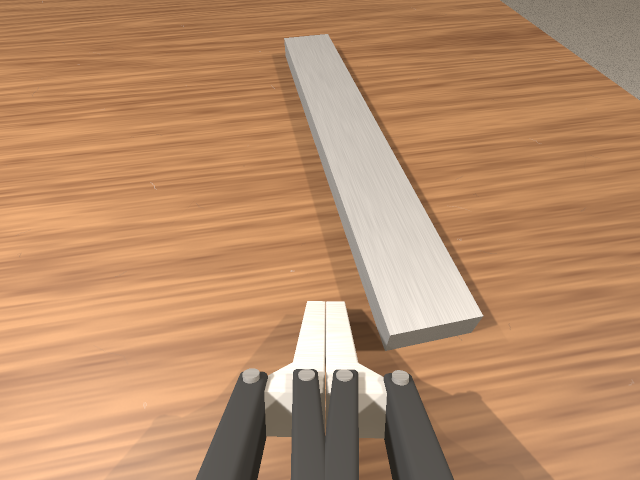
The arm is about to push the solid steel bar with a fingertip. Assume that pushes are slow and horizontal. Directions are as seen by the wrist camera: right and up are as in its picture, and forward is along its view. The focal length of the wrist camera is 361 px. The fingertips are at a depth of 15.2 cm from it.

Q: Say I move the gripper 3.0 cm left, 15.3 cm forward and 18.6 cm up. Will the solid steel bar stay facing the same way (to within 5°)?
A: Yes.

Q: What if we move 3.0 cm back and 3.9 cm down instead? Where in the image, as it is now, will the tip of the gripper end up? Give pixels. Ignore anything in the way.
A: (327, 450)

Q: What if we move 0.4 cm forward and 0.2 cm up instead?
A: (325, 310)

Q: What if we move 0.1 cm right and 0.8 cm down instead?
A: (328, 336)

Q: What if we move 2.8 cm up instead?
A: (325, 251)
